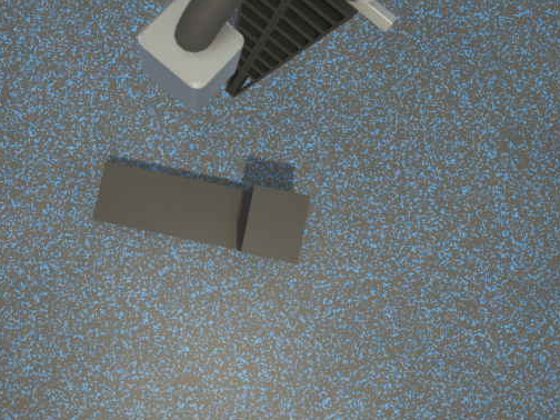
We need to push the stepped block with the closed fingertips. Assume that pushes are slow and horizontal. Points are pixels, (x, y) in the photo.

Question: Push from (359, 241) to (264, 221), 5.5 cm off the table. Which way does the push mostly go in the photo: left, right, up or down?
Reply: left

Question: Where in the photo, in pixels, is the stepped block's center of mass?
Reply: (224, 216)

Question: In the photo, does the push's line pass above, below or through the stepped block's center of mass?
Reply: Through it

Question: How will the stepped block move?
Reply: It slides along with almost no turn.
